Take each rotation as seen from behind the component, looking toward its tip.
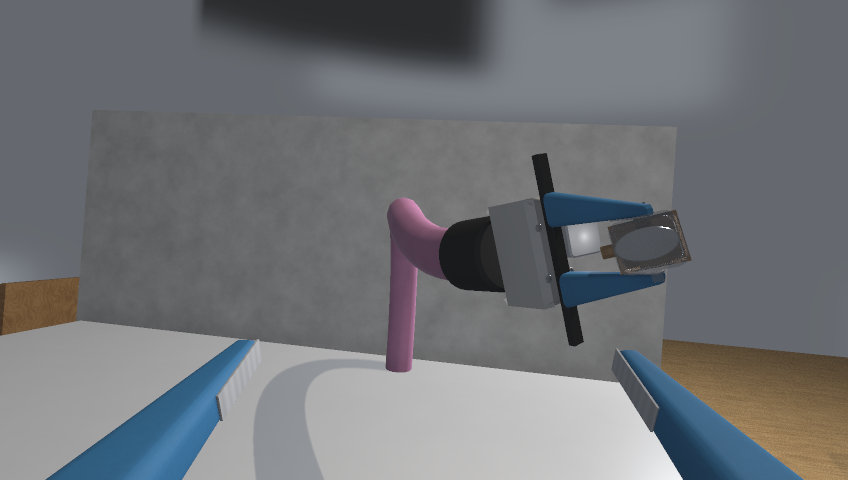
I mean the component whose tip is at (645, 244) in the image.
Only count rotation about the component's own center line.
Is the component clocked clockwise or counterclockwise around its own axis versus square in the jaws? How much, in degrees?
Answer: Clockwise, 5.7°
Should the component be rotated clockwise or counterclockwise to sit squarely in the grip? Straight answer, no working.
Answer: Counterclockwise
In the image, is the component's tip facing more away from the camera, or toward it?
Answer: Toward
